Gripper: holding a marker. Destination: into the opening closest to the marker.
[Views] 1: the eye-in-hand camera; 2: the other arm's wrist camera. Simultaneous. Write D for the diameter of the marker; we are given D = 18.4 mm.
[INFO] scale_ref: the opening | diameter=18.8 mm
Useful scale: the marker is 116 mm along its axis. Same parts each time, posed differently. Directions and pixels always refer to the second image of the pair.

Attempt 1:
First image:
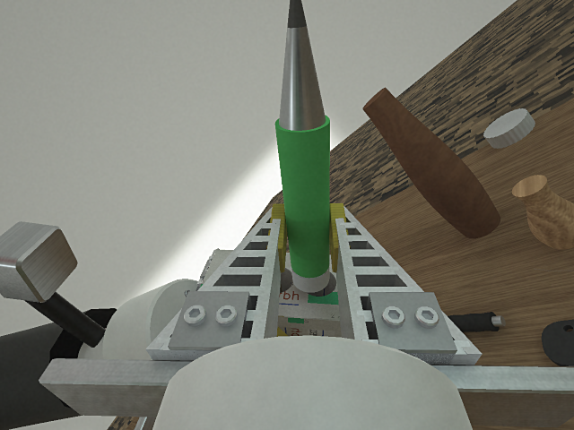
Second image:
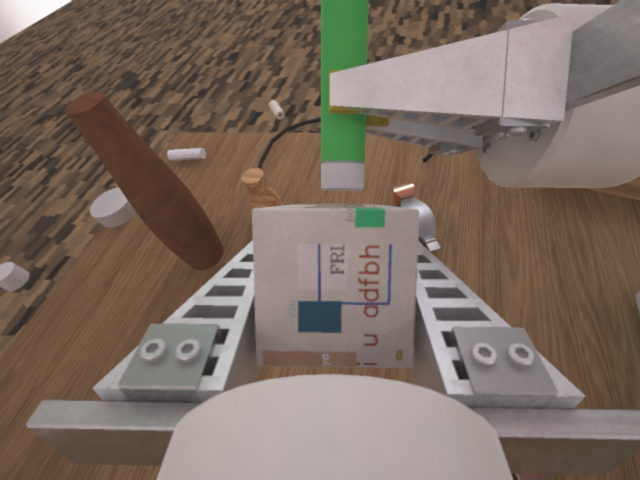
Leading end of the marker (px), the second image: x=342, y=190
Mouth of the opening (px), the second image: x=333, y=205

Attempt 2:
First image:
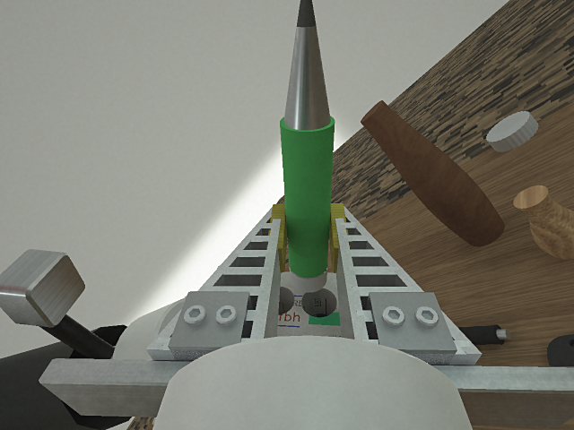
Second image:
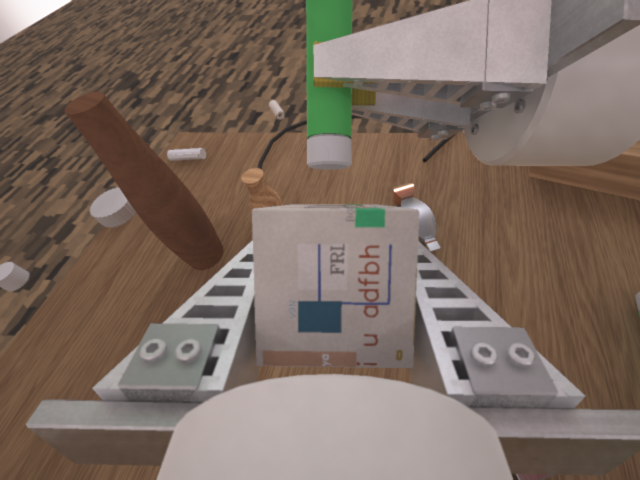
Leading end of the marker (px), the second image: x=329, y=166
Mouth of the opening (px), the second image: x=333, y=205

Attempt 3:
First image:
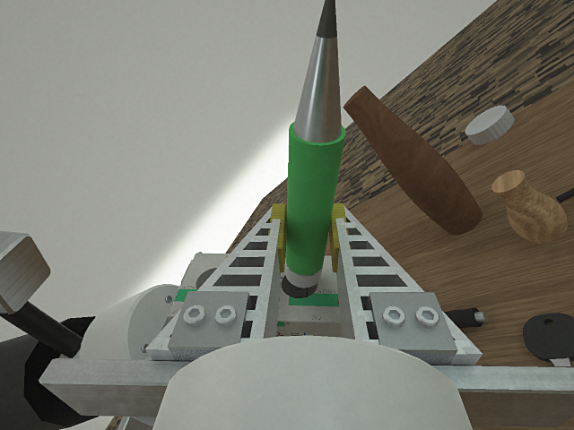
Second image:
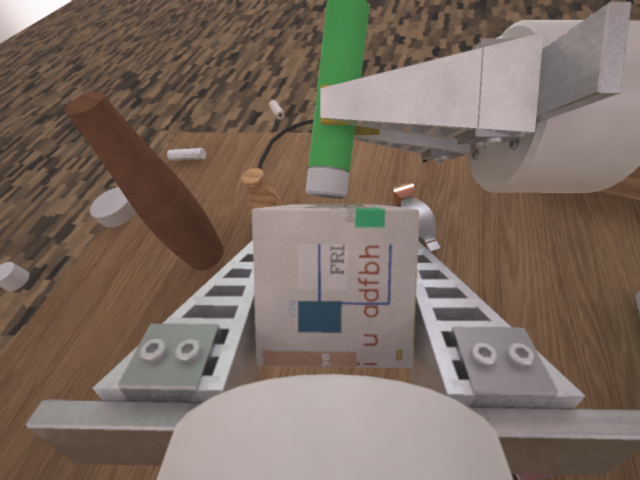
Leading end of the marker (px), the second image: x=326, y=196
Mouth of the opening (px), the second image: x=333, y=205
